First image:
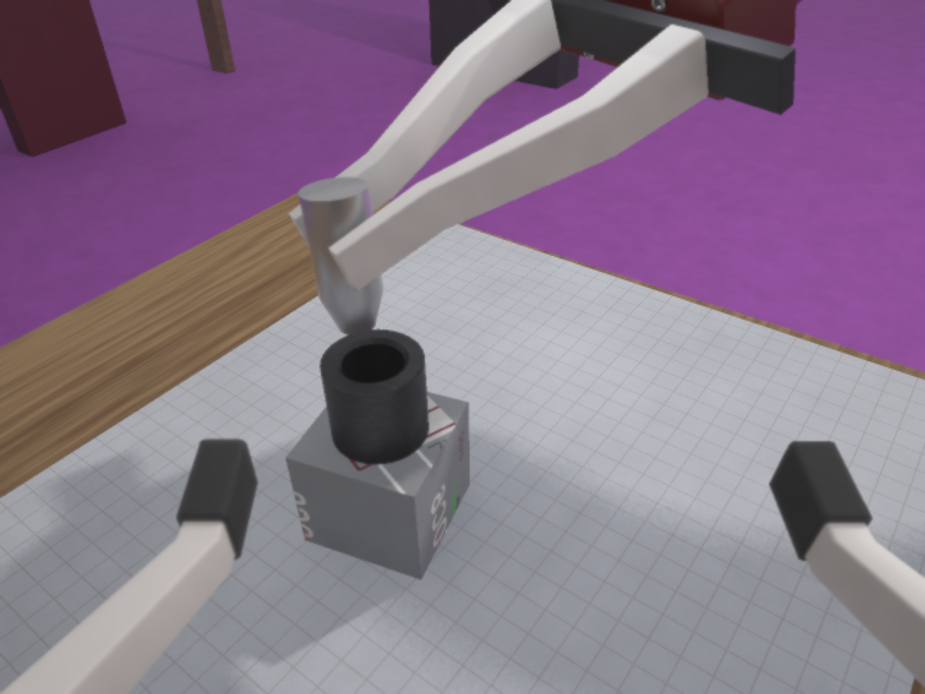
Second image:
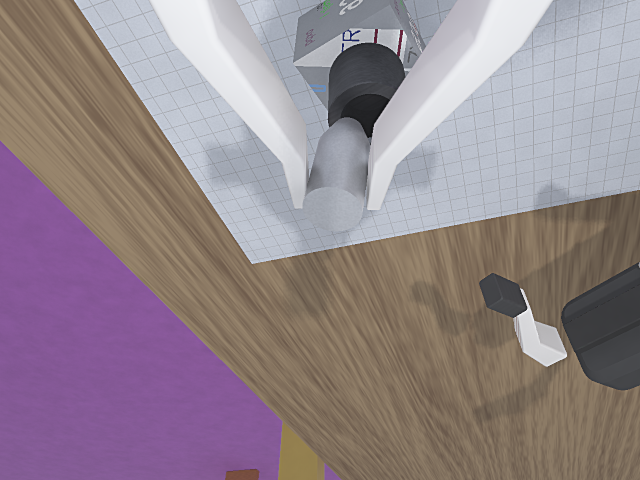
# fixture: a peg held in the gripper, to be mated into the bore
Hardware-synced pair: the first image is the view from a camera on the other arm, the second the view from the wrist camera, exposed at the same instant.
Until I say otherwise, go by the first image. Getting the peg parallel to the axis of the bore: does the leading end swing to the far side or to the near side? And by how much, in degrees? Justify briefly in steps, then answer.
Leading end at [357, 325]
30 mm back along its center line: [340, 231]
If it were straight, that would be at [345, 236]
The difference has a component of 6.3 px to the far side
At about 1.74 px/mm, that's 6.3 / 1.74 = 3.6 mm
Its rear end leans asin(3.6 / 30) = 7° that way, so its leading end points to the near side
=> far side, 7°
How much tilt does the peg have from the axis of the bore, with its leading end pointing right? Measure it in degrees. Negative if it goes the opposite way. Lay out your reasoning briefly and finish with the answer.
Leading end at [357, 325]
30 mm back along its center line: [340, 231]
If it were straight, that would be at [345, 236]
The difference has a component of 4.5 px left
At about 3.65 px/mm, that's 4.5 / 3.65 = 1.2 mm
Its rear end leans asin(1.2 / 30) = 2° that way, so its leading end points right
=> 2
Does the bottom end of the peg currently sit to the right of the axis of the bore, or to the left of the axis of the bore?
left
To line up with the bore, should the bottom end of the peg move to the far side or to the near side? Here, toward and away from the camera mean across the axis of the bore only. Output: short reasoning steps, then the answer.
The first image: leading end at [357, 325], bore at [372, 359]
The second image: leading end at [347, 130], bore at [369, 119]
Let g be the gap along the axis, d the offset away from the first image's camera, and s the offset to the right in the first image
s ≈ -3.2 mm
In the first image it looks 10.6 mm out along the axis: 0.79 g + 0.62 d + 0.01 s = 10.6
In the second image it looks 3.3 mm out along the axis: 0.57 g - 0.44 d - 0.69 s = 3.3
Solving: g = 7.6 mm, d = 7.4 mm
=> near side
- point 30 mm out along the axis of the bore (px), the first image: [362, 273]
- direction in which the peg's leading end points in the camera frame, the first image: [0.09, 0.85, 0.52]
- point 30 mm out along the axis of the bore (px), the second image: [372, 171]
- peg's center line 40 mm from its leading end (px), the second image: [333, 204]
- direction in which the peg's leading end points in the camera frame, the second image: [0.15, -0.73, 0.66]
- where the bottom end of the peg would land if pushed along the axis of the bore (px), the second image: [347, 118]
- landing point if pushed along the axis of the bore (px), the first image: [359, 345]
